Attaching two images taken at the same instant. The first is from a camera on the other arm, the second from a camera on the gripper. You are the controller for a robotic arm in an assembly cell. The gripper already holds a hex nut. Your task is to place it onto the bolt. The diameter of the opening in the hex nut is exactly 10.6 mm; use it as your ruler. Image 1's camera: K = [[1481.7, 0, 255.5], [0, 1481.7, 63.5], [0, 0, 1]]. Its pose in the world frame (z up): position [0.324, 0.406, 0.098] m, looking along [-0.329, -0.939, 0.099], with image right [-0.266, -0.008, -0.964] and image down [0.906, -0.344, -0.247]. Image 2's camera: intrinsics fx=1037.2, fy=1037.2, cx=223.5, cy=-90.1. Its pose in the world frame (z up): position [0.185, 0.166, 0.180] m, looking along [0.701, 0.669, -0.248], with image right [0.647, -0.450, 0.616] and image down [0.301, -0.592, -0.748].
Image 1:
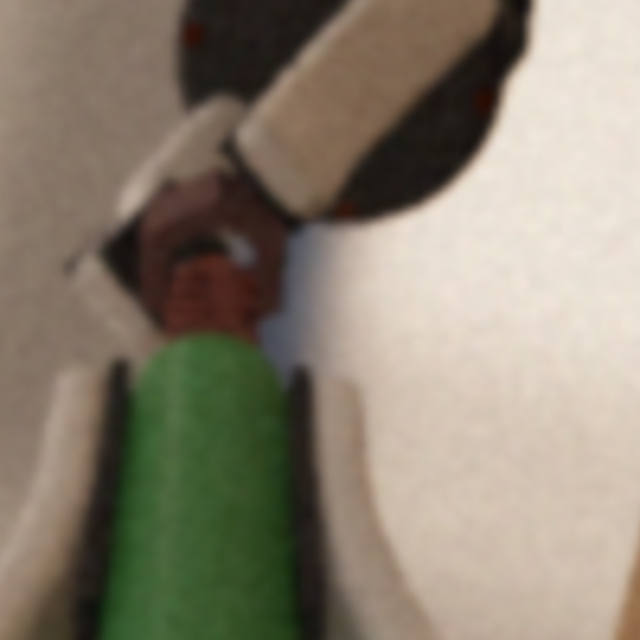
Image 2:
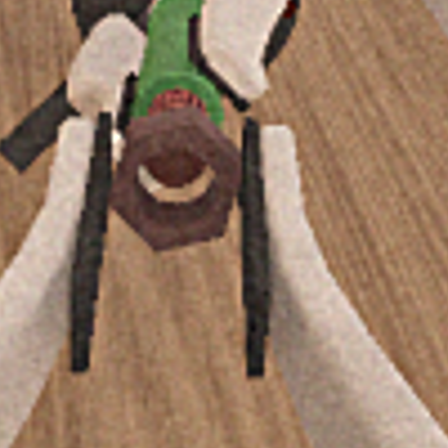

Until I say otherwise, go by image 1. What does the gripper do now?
It's lined up and straight, so push it straight on.
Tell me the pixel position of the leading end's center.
(213, 274)
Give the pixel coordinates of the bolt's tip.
(214, 294)
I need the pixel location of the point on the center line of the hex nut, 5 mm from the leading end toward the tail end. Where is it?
(214, 252)
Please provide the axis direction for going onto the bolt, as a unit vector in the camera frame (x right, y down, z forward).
[0.00, 0.38, -0.93]
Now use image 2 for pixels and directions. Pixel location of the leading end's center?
(176, 165)
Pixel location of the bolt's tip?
(175, 156)
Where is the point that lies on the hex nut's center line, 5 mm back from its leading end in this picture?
(175, 178)
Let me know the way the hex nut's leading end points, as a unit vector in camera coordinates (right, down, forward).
[-0.03, -0.10, 0.99]
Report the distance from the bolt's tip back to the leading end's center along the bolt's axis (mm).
4.3
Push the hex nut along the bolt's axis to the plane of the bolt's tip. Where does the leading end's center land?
(176, 155)
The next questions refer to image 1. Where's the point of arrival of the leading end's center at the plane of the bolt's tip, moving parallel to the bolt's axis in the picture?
(212, 294)
